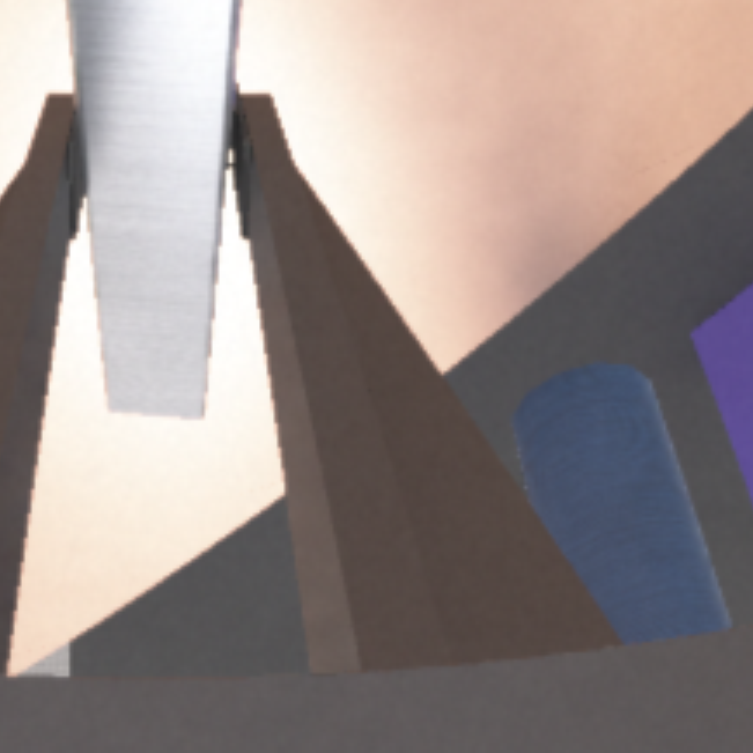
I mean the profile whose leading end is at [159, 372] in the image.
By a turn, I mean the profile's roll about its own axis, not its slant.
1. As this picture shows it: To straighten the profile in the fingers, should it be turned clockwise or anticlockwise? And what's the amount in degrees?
Anticlockwise, 5°
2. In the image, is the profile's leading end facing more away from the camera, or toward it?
Away
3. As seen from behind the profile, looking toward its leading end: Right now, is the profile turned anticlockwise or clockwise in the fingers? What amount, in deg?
Clockwise, 5°
